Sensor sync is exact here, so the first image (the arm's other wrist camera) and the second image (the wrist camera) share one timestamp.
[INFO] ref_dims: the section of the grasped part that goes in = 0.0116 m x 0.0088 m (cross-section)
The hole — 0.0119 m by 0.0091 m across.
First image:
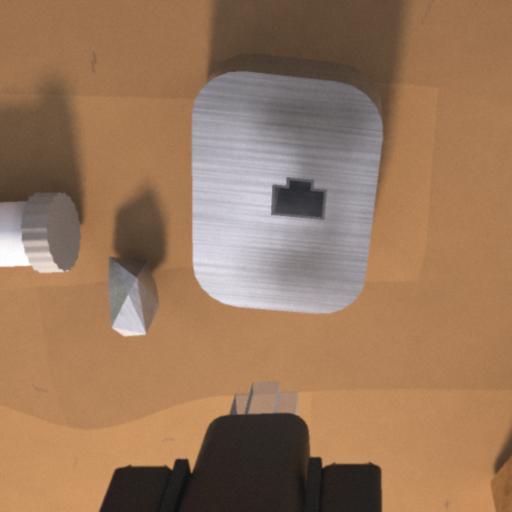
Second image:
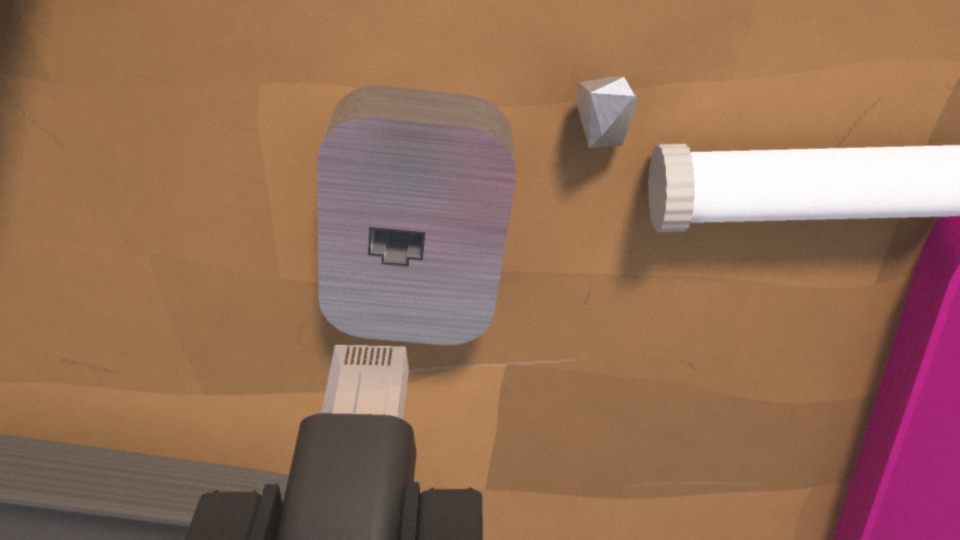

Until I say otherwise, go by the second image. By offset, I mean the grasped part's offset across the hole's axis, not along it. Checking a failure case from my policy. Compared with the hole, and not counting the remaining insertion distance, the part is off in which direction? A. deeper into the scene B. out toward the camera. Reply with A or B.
B
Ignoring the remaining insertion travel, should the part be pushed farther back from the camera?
Yes.
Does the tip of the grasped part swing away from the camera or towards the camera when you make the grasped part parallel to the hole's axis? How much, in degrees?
Away, 12 degrees
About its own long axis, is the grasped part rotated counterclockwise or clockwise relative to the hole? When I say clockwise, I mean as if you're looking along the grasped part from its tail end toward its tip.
Counterclockwise
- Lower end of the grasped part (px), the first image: (267, 407)
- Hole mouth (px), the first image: (298, 202)
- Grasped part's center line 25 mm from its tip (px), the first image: (252, 485)
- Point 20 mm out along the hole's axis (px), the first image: (291, 239)
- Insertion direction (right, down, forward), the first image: [-0.02, -0.48, 0.88]
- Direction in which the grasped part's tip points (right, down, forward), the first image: [-0.05, -0.28, 0.96]
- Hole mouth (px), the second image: (396, 243)
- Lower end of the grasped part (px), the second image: (372, 356)
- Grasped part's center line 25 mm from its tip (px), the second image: (350, 498)
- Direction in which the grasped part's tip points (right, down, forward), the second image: [0.03, -0.75, 0.66]
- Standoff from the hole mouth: 57.2 mm
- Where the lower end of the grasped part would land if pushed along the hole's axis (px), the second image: (400, 184)
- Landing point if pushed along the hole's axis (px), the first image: (294, 260)
